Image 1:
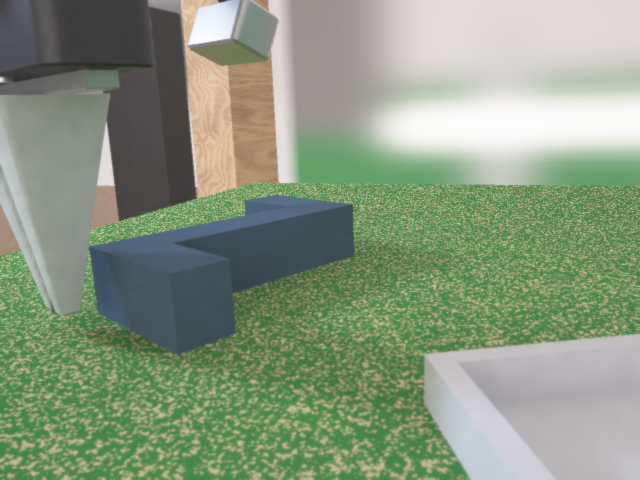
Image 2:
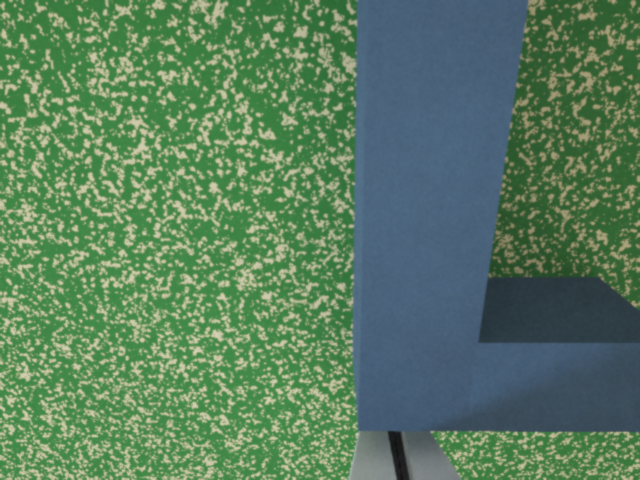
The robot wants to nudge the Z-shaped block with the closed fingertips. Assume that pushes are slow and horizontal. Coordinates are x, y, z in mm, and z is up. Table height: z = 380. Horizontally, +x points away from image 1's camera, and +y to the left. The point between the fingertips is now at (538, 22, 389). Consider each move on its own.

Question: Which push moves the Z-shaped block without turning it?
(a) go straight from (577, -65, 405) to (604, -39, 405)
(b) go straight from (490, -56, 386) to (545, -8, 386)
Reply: (a)

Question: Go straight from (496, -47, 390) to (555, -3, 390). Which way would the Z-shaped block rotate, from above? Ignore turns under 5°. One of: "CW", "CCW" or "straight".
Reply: CW

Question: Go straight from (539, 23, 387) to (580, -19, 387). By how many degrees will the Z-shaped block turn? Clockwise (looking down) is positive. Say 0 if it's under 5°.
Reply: 0

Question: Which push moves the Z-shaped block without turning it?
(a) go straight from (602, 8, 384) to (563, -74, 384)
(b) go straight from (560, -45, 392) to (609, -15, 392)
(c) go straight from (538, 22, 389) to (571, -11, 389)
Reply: (c)

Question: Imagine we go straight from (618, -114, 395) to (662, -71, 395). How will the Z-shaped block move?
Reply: It slides, and turns counterclockwise by about 25° (seen from above).

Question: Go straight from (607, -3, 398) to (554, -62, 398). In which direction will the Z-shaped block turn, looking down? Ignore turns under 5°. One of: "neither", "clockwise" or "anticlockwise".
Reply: anticlockwise

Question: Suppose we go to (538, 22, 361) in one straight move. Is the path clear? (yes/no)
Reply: no

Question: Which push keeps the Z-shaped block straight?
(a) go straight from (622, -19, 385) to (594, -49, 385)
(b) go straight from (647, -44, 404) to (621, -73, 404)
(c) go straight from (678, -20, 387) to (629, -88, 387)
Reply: (a)

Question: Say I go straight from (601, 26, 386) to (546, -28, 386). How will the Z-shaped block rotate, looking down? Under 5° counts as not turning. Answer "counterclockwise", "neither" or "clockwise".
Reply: counterclockwise

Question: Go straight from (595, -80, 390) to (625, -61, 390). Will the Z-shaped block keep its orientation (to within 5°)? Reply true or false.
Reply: false

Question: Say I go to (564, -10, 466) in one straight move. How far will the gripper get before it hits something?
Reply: All the way
